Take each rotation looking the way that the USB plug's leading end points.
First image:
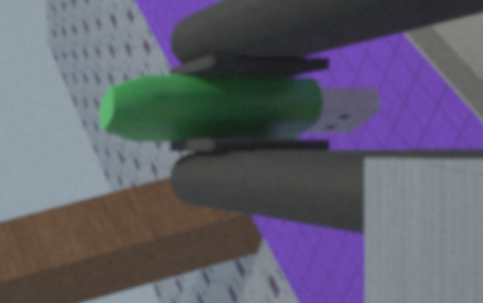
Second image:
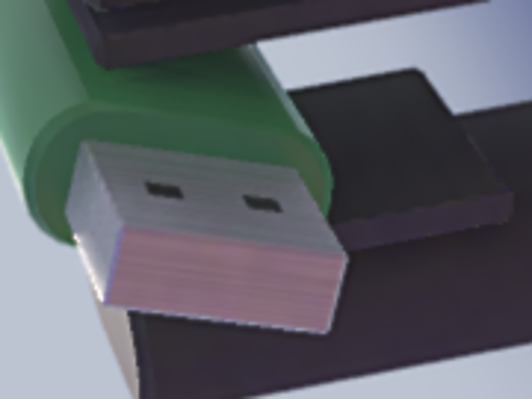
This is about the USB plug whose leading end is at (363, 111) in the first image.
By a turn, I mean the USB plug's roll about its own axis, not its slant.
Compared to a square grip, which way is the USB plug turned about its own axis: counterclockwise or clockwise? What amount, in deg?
Counterclockwise, 19.2°
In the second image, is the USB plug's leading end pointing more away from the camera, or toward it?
Toward
